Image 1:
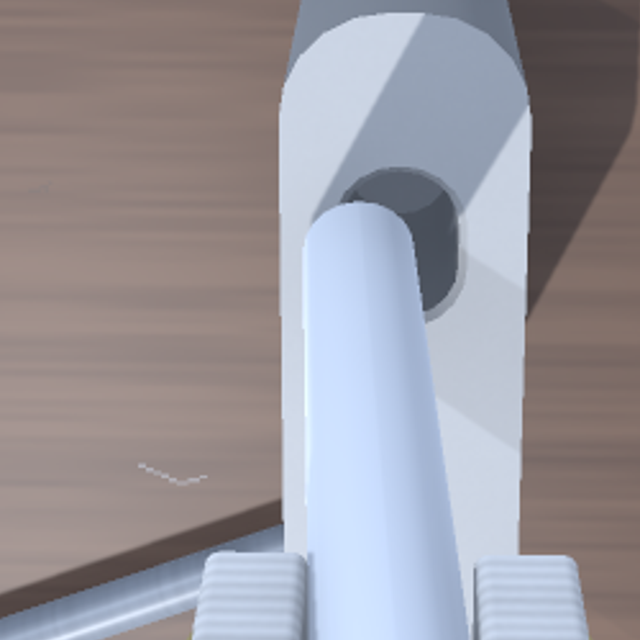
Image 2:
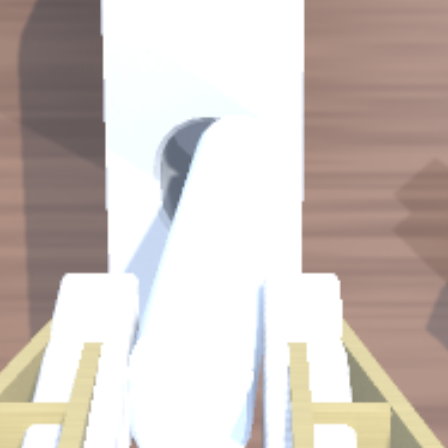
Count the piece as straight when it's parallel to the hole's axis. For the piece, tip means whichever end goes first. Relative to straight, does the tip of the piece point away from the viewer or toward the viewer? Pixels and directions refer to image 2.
away
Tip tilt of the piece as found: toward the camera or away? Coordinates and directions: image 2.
As found, the tip is tilted 3.8° away from the camera.
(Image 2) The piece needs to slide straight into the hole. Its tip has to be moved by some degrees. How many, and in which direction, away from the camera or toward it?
3.8 degrees, toward the camera.
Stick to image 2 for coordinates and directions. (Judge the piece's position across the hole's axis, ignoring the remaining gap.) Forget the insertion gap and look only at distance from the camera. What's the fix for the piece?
Move it away from the camera.
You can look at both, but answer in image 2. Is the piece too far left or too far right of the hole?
right
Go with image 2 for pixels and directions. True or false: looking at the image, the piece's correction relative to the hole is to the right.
False
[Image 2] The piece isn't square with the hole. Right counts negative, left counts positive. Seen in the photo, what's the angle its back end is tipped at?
3.6°
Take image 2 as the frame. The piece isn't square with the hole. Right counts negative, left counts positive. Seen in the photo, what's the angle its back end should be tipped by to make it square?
-3.6°
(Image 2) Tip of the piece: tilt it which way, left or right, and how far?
3.6° to the left
